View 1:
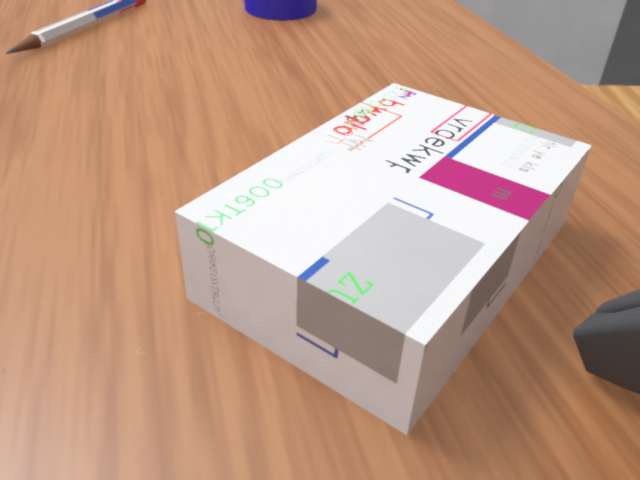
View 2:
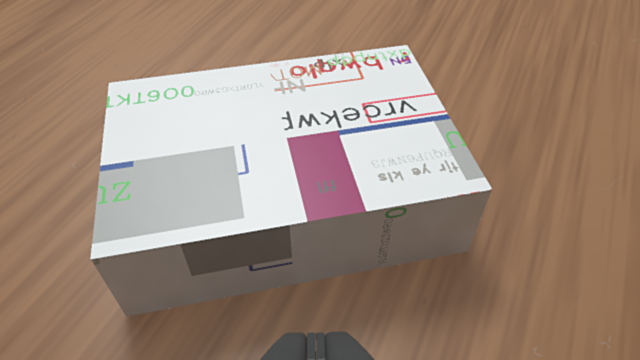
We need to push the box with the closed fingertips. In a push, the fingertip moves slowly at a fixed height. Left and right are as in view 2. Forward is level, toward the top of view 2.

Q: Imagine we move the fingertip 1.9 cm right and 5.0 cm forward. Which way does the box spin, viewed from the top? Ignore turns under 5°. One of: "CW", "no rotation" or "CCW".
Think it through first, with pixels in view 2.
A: The push goes from (316, 351) to (371, 213).
In view 2, it goes mostly up.
The center of mass is at (283, 164). Projected to the push's height, it's at (284, 181).
The push's line passes right of the center of mass.
Pushing up, right of the center of mass, turns it counterclockwise.
Answer: CCW

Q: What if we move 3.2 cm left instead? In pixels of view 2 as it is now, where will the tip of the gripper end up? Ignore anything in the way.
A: (204, 351)

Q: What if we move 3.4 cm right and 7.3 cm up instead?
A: (504, 180)

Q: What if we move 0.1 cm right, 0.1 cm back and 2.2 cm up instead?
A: (320, 319)
